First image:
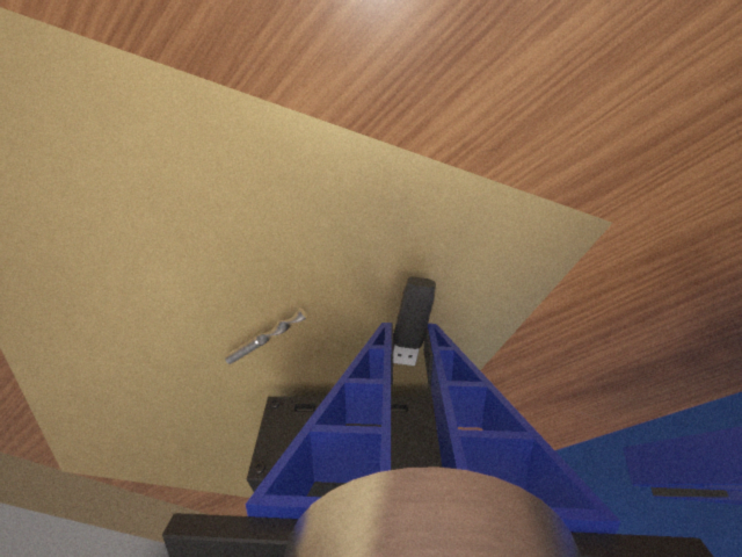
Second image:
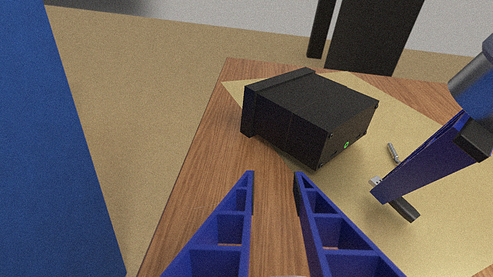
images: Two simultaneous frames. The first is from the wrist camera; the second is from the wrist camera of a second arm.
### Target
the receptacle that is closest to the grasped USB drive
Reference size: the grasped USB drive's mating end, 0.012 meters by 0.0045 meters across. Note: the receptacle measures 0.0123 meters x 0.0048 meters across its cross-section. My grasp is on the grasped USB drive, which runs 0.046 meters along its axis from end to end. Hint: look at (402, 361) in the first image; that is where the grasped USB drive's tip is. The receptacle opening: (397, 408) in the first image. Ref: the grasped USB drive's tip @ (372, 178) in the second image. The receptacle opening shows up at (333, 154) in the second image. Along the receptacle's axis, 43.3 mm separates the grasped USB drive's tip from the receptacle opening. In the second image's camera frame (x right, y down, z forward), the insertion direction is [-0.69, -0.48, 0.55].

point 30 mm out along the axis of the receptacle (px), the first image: (398, 377)
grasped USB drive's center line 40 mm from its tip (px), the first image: (418, 294)
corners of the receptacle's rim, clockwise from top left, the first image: (386, 404), (407, 404), (408, 412), (386, 411)
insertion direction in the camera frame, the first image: [0.02, 0.76, 0.65]
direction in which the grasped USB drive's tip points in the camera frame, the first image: [-0.13, 0.86, 0.50]
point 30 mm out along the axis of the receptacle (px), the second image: (360, 169)
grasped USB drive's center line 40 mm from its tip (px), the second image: (409, 213)
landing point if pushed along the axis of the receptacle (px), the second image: (332, 155)
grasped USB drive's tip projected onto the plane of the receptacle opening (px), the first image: (400, 407)
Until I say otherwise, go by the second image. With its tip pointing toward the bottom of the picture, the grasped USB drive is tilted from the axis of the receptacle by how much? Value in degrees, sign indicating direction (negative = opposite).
-14
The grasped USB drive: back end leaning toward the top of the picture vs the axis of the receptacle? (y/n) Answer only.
no
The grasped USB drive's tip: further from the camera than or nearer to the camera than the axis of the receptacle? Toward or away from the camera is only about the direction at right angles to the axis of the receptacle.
nearer
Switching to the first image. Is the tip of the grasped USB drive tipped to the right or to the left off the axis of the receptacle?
left
